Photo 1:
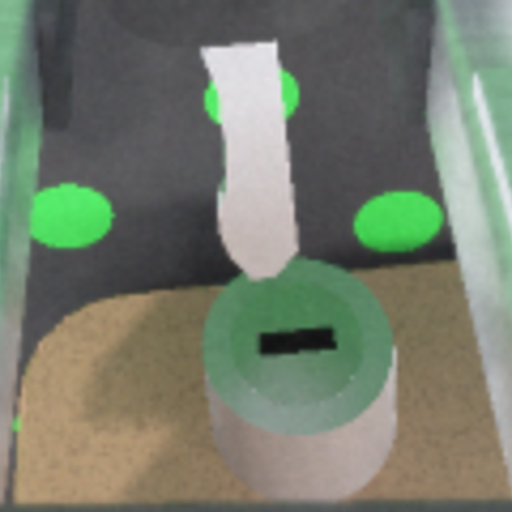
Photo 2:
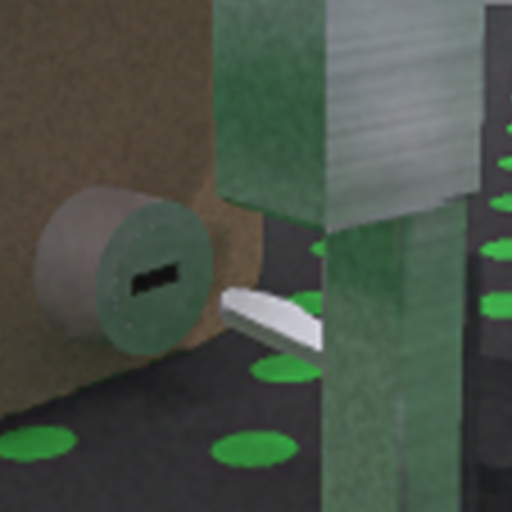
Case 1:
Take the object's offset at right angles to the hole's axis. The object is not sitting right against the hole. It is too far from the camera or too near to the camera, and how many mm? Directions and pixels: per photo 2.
Too far from the camera, by 3.1 mm.
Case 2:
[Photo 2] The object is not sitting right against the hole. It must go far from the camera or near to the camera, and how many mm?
Near to the camera, by 3.1 mm.
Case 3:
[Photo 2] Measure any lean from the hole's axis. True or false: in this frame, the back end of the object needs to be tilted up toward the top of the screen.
True
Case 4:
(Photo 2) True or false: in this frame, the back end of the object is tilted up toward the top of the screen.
False
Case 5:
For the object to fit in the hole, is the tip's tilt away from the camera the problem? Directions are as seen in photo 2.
No
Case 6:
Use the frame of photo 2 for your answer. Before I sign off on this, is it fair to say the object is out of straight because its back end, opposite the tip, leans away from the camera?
Yes
